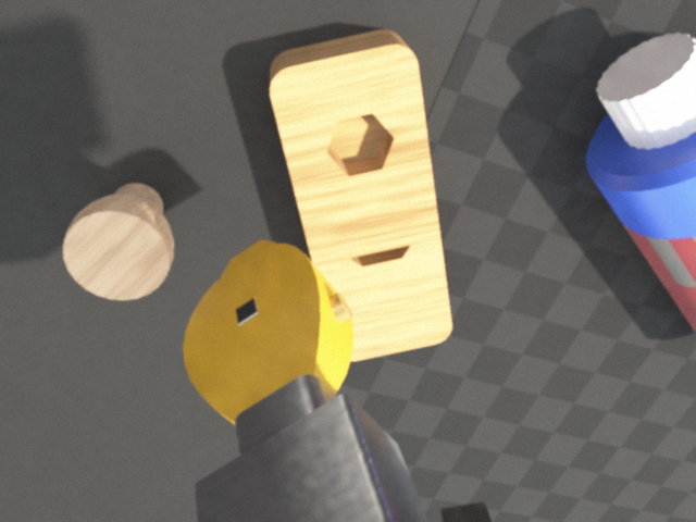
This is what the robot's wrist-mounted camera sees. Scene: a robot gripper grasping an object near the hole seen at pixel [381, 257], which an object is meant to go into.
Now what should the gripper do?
Tilt the object's tail end 9 degrees left and 7 degrees towards the camera, pivoting on its leading end. Turn it 21 degrees clockwise, as seen from its tail end. Move the object 26.6 mm right and 10.5 mm away from the camera. Then push it straight in.
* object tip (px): (248, 252)
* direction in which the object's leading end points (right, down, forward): [-0.25, -0.57, 0.78]
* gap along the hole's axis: 9.6 mm
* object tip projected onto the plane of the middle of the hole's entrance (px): (249, 229)
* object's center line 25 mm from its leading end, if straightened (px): (243, 329)
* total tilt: 11 degrees
